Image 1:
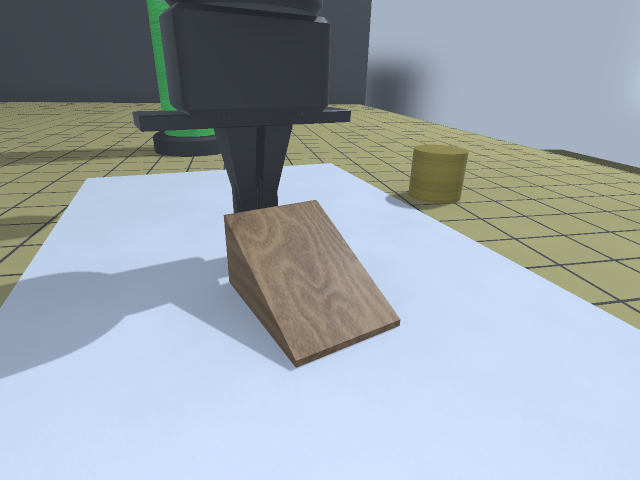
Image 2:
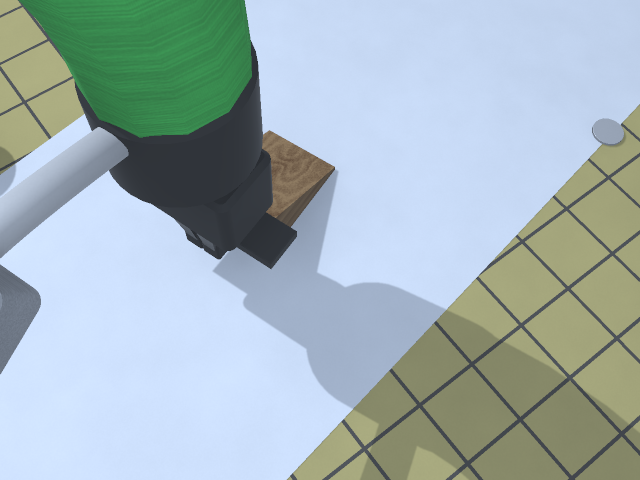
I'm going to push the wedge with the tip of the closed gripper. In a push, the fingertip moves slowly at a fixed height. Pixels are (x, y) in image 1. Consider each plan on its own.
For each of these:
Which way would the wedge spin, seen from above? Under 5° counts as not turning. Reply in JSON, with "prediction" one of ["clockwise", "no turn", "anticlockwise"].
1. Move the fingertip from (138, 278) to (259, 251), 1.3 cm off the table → {"prediction": "clockwise"}
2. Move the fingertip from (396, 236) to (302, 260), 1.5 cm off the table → {"prediction": "no turn"}
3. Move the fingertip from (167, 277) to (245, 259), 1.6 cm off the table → {"prediction": "clockwise"}
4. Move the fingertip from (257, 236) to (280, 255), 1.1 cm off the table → {"prediction": "no turn"}
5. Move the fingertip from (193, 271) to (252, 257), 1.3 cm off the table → {"prediction": "clockwise"}
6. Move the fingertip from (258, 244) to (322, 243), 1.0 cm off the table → {"prediction": "clockwise"}
